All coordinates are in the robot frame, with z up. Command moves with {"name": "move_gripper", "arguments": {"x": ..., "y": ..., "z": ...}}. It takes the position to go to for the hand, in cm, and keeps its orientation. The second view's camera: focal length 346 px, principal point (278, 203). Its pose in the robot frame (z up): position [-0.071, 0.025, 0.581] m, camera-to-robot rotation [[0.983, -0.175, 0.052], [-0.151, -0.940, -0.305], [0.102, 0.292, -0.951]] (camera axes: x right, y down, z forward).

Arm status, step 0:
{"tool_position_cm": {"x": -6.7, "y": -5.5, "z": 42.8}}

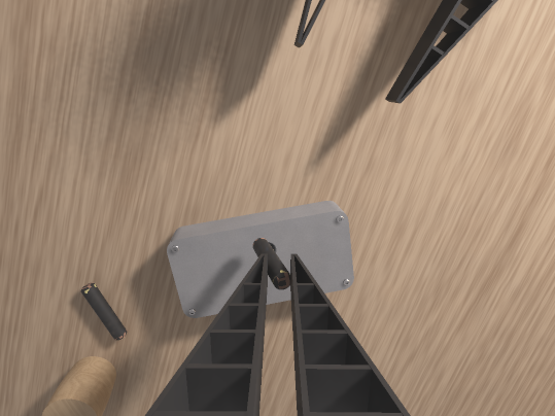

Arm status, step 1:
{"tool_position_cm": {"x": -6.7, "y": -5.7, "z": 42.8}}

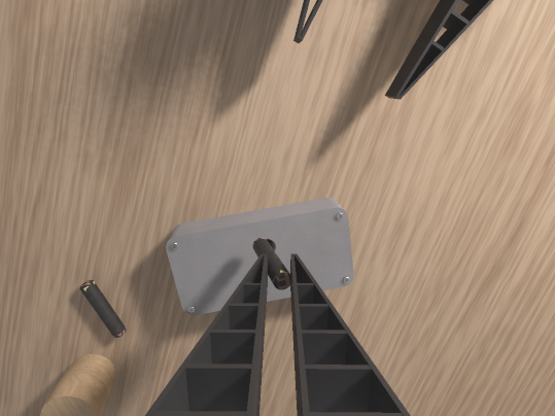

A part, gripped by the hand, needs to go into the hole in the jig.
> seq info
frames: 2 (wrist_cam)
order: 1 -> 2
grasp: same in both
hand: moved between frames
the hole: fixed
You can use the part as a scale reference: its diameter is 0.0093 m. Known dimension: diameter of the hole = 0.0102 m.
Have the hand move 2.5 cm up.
{"name": "move_gripper", "arguments": {"x": -6.7, "y": -5.7, "z": 45.3}}
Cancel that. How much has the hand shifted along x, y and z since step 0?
{"x": 0.0, "y": -0.2, "z": 0.0}
